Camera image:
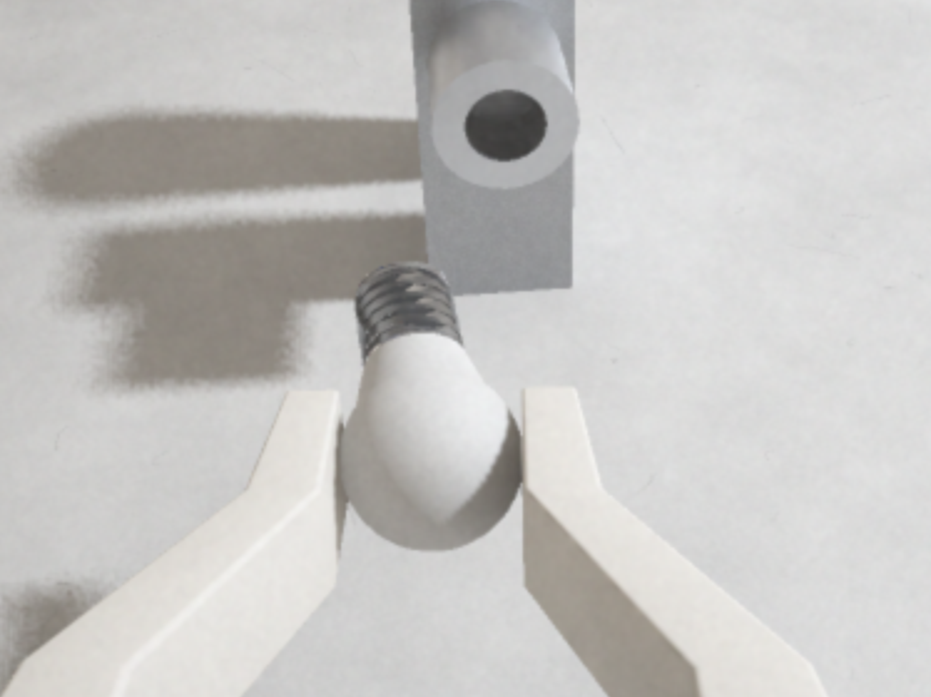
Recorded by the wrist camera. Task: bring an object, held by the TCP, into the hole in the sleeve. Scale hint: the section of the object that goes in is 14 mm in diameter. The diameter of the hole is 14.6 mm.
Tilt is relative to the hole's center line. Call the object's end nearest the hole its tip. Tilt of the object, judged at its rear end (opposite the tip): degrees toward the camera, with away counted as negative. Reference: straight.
-8°
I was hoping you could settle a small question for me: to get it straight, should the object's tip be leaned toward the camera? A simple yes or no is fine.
No
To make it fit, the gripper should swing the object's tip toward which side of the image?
Right
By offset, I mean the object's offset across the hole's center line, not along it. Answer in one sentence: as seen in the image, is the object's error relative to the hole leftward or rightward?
Its error is leftward.
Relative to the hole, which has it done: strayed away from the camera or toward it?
toward
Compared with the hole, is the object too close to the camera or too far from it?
Too close
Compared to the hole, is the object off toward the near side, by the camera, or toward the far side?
Toward the near side, 3 mm.
